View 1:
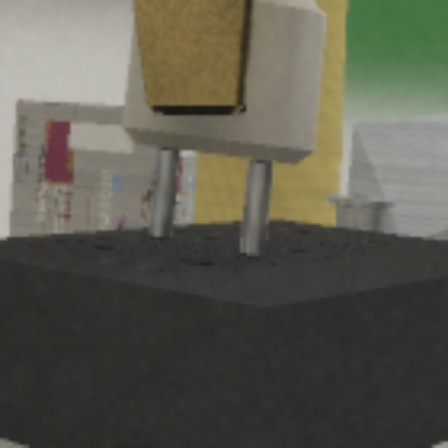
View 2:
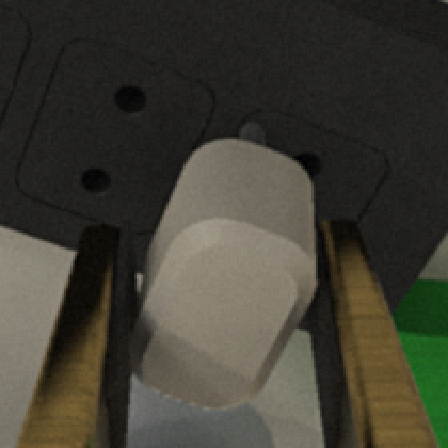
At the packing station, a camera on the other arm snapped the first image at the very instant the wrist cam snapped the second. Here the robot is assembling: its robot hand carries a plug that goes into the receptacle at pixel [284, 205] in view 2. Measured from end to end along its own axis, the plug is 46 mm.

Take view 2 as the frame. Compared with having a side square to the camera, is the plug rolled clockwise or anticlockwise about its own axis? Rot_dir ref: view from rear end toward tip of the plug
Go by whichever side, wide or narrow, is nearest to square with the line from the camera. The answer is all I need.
clockwise
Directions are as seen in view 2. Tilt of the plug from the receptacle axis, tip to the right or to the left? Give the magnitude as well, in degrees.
2° right
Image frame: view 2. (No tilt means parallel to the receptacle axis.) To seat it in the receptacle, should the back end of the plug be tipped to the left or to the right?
right
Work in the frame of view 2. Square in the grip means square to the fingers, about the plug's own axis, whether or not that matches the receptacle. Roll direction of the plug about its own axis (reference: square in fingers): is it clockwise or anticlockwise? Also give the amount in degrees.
23° clockwise
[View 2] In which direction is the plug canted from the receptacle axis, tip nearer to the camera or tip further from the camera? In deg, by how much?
3° further
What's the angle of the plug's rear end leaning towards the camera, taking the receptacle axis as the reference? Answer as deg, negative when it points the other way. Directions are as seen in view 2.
3
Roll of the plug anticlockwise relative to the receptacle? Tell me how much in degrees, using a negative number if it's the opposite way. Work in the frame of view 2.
2
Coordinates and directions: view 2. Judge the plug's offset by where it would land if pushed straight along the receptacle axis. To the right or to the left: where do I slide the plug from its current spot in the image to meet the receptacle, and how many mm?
To the right, 9 mm
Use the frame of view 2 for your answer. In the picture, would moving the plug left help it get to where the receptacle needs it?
No
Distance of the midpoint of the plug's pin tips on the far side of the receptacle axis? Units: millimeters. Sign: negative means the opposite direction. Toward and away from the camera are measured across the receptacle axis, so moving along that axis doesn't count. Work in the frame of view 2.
-8
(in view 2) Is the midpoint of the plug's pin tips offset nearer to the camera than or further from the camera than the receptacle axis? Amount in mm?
8 mm nearer
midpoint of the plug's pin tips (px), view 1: (204, 247)
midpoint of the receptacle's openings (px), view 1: (151, 254)
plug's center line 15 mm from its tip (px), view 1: (213, 164)
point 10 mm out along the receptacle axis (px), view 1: (153, 196)
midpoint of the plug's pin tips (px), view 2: (233, 173)
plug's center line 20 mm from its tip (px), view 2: (227, 231)
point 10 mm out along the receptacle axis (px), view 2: (286, 236)
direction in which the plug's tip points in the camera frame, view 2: [0.08, -0.47, 0.88]
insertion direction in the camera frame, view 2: [0.03, -0.52, 0.85]
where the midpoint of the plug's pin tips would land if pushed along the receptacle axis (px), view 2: (233, 170)
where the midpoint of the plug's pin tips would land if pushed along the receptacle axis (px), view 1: (204, 253)
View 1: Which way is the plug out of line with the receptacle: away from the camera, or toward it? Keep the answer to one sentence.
It is out of line away from the camera.
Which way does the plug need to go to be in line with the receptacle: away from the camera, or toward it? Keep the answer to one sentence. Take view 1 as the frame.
It needs to go toward the camera.
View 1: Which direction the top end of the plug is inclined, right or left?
It is inclined to the right.
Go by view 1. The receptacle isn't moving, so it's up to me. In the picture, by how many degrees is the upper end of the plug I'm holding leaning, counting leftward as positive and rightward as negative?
-4°
